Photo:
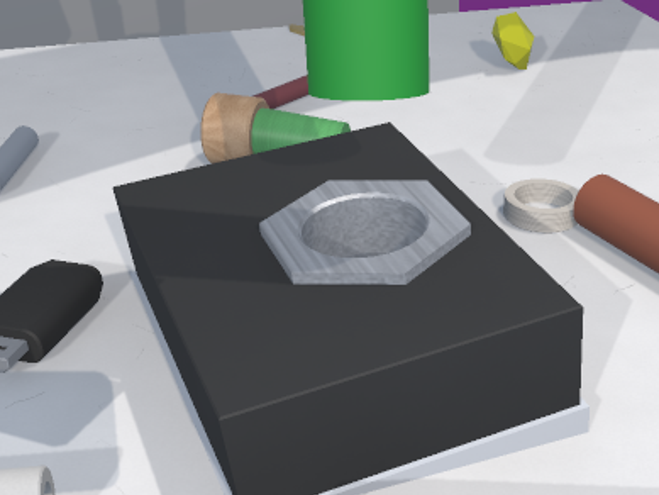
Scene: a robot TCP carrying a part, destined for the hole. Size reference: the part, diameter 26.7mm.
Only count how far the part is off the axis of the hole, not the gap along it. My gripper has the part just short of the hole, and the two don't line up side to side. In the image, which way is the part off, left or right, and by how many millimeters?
Right, 5 mm

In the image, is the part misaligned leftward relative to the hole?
No

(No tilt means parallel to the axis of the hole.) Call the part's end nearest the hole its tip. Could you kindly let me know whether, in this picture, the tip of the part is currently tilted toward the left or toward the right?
The tip is tilted toward the left.

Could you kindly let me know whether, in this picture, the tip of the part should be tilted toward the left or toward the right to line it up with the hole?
The tip should be tilted toward the right.

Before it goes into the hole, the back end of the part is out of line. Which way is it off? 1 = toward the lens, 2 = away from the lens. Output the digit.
2

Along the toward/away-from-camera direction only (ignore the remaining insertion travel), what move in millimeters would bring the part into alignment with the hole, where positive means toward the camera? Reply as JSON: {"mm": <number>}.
{"mm": -2}

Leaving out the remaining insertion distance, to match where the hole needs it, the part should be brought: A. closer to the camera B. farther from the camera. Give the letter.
B

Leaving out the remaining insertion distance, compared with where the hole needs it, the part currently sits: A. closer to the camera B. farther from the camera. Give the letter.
A
